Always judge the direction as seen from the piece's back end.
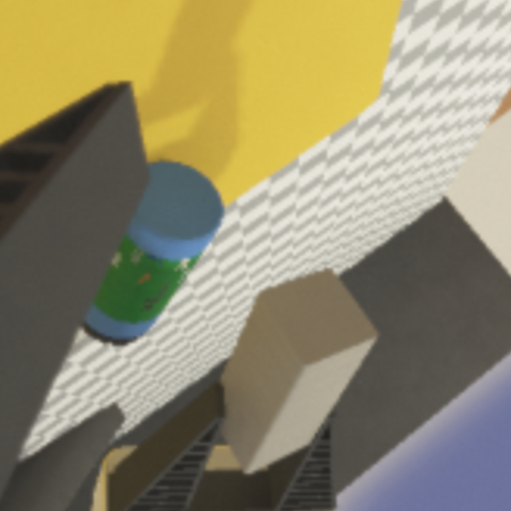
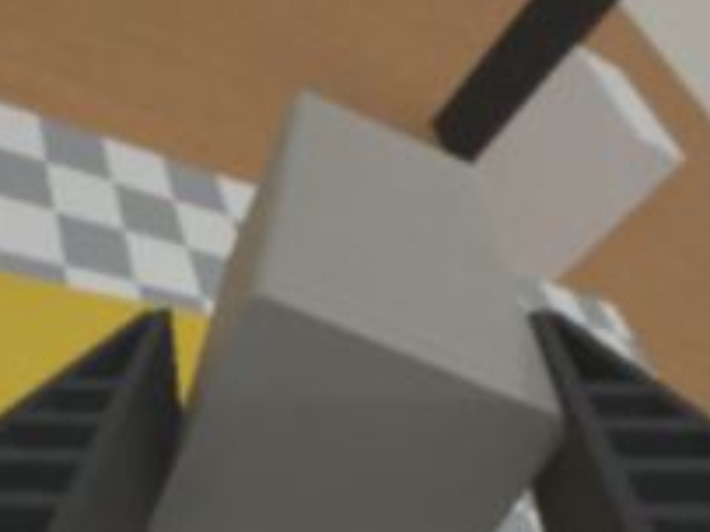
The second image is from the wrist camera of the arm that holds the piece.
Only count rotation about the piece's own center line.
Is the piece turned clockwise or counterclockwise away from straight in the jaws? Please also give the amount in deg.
Clockwise, 24.3 degrees
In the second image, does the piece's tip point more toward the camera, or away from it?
Away
